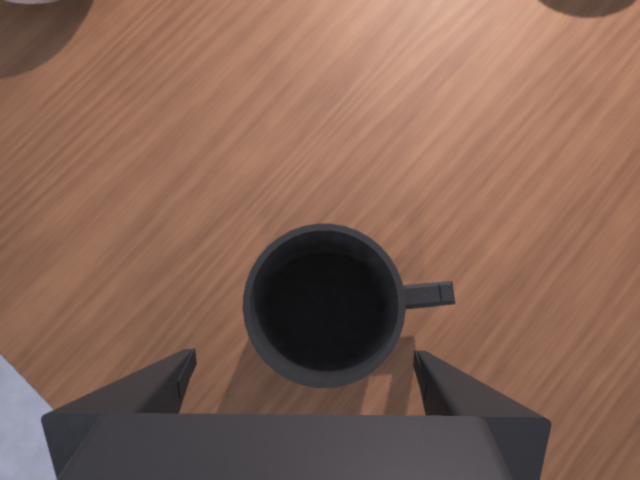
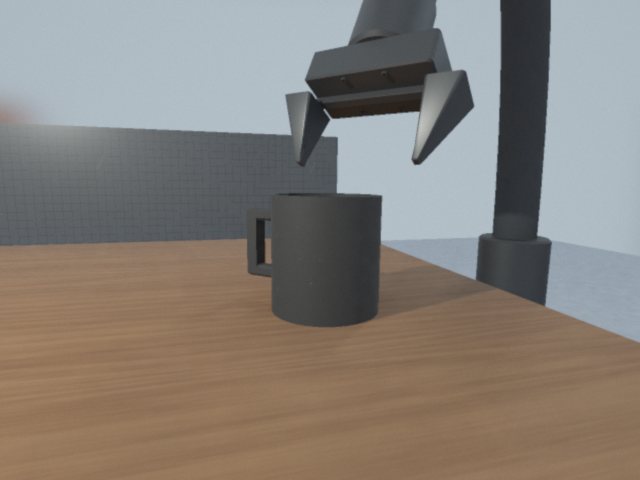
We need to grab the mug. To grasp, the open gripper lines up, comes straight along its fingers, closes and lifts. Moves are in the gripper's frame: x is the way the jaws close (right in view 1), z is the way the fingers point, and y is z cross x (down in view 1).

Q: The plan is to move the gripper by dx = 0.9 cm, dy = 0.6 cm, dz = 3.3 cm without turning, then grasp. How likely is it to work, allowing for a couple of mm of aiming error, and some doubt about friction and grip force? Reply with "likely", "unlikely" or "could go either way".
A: likely
